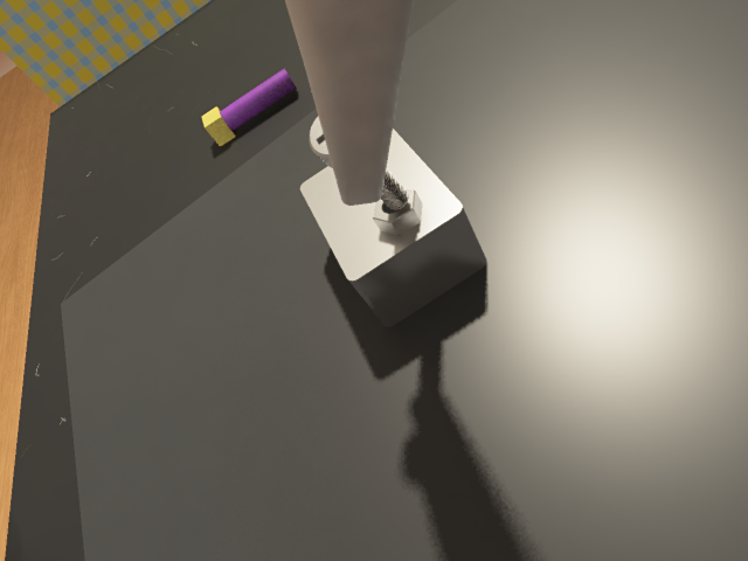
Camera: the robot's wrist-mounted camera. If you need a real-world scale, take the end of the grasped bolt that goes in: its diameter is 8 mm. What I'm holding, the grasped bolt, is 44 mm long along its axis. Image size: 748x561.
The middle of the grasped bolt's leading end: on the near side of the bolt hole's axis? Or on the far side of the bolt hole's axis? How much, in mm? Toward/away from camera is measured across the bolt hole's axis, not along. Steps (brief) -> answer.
Tip at (397, 198), bolt hole at (393, 203)
Gap along the axis ≈ 2.5 mm
Pushed straight in, it lands at (400, 204)
Its miss has a component of 4.0 px to the near side
Scale that way ≈ 1.98 px/mm
Offset = 4.0 / 1.98 = 2.0 mm
Answer: Near side, 2.0 mm

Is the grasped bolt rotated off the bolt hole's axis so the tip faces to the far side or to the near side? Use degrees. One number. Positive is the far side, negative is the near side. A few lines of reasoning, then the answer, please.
If it were straight, the grasped bolt would be seen about 51° from end-on
It's seen about 32° from end-on
Its top leans 51 - 32 = 19° to the near side, so its tip points to the far side
Answer: 19

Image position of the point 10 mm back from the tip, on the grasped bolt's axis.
(385, 186)

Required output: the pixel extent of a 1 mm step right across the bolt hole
3.1
